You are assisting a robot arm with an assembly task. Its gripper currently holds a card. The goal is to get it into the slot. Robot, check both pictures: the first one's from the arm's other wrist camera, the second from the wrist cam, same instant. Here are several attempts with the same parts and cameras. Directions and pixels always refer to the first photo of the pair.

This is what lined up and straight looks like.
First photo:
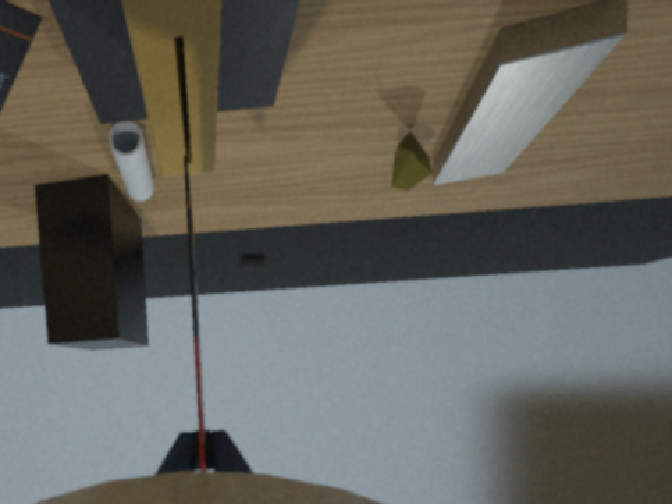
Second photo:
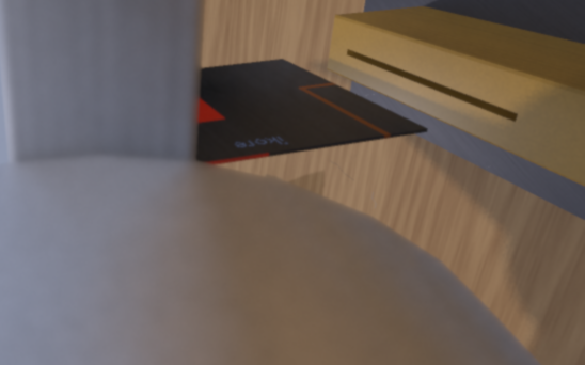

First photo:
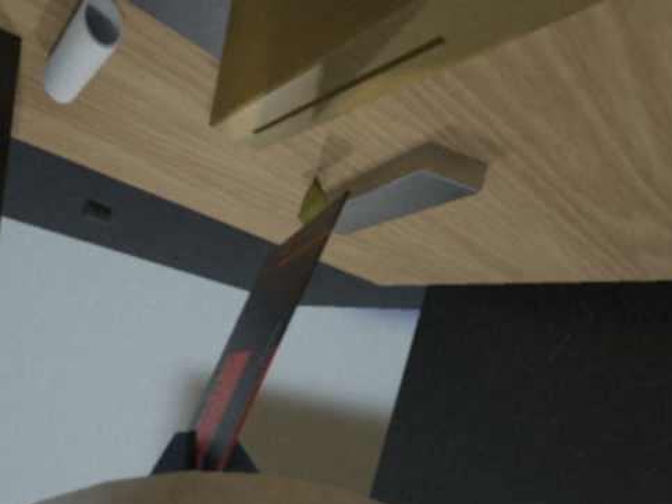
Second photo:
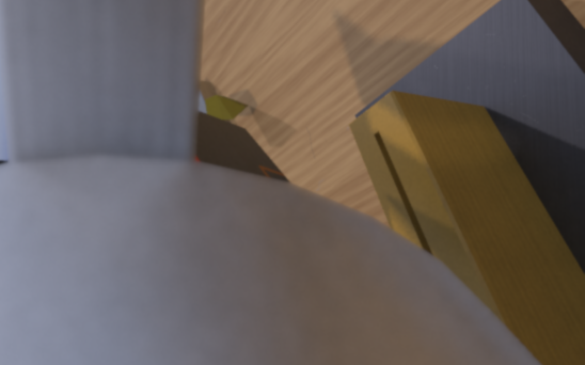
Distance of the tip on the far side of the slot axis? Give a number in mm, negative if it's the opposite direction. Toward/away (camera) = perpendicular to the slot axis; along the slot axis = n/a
21
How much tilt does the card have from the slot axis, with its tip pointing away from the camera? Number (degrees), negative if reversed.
11
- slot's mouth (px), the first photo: (327, 96)
